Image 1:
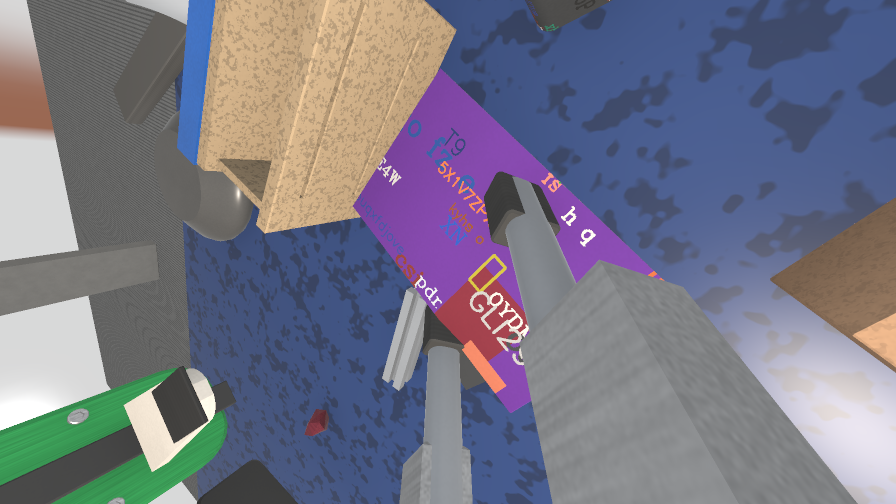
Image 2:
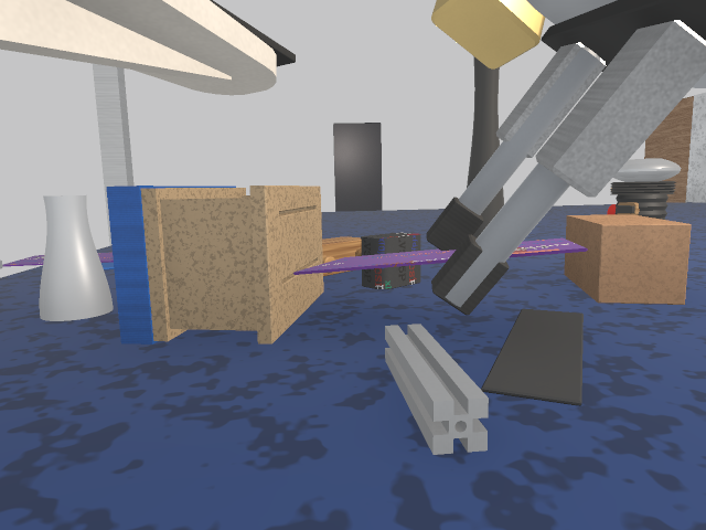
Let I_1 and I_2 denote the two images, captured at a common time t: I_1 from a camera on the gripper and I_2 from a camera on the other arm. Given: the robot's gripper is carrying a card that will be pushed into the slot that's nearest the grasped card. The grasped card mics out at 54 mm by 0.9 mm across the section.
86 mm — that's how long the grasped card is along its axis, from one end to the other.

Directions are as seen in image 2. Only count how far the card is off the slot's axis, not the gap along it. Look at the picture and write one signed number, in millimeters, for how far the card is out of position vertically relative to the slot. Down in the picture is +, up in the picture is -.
-1.6 mm
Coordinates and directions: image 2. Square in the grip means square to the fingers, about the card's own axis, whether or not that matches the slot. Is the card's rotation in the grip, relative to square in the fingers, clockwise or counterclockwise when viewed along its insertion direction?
Clockwise
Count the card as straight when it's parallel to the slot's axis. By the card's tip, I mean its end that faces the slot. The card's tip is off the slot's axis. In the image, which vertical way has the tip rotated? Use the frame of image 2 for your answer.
Down
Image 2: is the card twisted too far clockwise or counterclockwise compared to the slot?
clockwise
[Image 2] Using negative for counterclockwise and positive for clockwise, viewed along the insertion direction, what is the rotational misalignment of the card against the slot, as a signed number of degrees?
+3°
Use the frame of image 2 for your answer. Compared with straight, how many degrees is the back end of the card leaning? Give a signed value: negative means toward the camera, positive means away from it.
-8°
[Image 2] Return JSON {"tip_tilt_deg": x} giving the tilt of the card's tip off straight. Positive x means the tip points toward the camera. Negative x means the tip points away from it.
{"tip_tilt_deg": -8}
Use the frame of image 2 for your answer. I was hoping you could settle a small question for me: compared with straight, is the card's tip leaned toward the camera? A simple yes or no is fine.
No
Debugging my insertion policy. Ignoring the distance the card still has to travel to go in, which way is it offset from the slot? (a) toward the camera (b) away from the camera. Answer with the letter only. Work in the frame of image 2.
a
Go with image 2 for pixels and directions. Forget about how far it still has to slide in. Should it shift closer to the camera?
No
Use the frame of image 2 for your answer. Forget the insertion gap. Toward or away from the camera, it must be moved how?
Away from the camera
